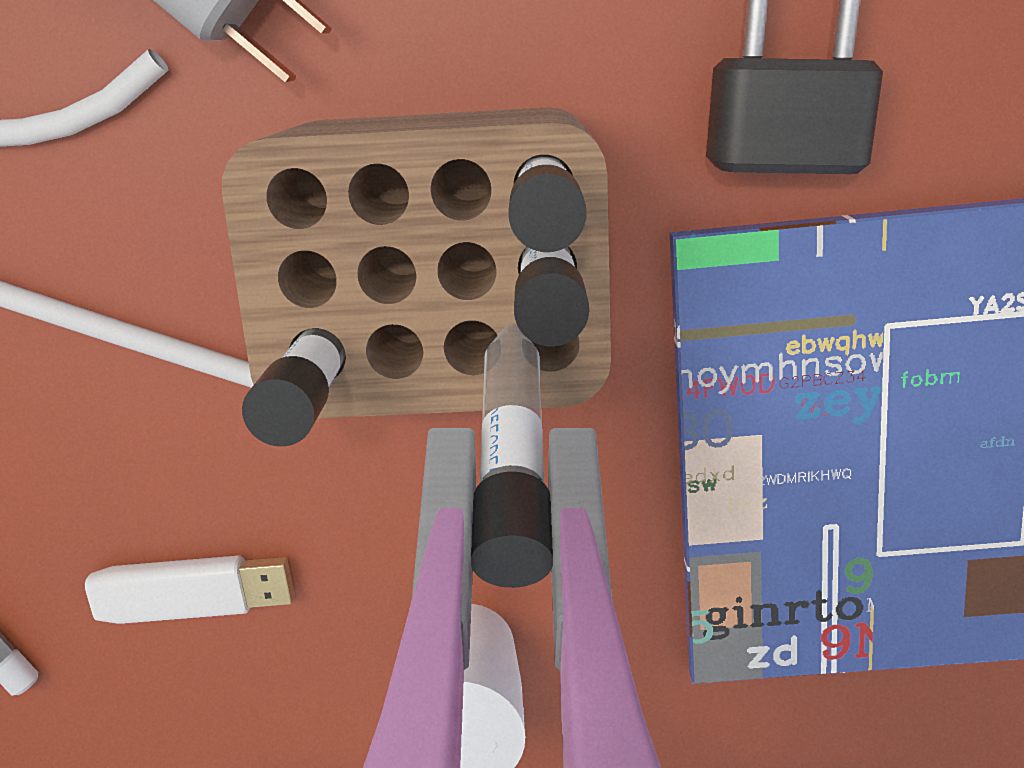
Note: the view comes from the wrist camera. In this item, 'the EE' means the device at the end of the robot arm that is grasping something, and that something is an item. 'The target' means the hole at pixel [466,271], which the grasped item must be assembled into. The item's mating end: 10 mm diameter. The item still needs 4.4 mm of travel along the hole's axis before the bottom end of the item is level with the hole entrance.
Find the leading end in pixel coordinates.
(511, 328)
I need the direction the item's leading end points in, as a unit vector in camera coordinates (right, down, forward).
[0.00, -0.66, 0.75]
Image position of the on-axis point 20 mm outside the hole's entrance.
(459, 297)
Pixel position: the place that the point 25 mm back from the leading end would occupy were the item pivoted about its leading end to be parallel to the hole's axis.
(509, 371)
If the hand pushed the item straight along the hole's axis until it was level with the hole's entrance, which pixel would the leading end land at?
(512, 321)
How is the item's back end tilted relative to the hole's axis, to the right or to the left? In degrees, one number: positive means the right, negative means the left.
1
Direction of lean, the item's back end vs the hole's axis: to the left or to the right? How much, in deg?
1° right
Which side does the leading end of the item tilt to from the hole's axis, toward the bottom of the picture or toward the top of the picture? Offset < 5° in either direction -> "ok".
Up
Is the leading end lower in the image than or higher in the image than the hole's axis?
Lower
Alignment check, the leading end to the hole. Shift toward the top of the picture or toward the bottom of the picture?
Up
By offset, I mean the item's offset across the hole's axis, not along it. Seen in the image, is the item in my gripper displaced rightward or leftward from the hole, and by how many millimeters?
Rightward, 8.6 mm
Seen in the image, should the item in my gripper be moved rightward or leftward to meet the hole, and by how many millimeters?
Leftward, 8.6 mm
